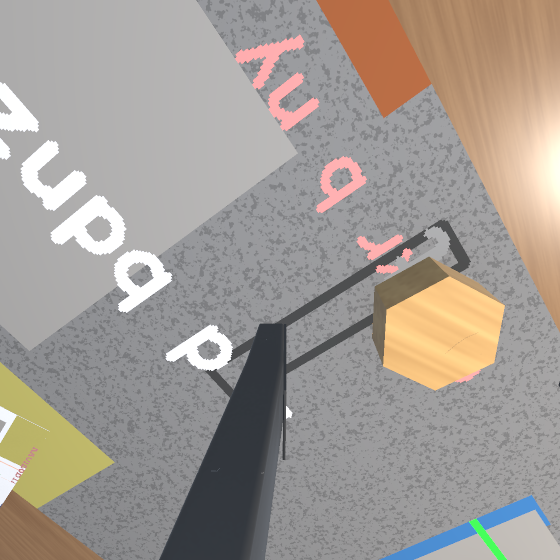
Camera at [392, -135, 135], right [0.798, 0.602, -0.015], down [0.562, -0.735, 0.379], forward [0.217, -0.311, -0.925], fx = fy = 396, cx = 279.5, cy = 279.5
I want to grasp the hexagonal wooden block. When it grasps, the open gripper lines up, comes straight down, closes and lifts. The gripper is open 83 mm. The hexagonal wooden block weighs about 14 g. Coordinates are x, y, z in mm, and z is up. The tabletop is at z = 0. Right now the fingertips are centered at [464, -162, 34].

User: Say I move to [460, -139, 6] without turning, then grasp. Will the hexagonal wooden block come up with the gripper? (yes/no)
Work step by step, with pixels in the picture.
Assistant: Open fingertips: [315, 256] and [558, 259]
Their height above the table: 6 mm
Way in: clear.
The fingers overlap it by 13 mm from their tips.
They meet a corner or a slope.
That's too steep for friction to hold.
Answer: no
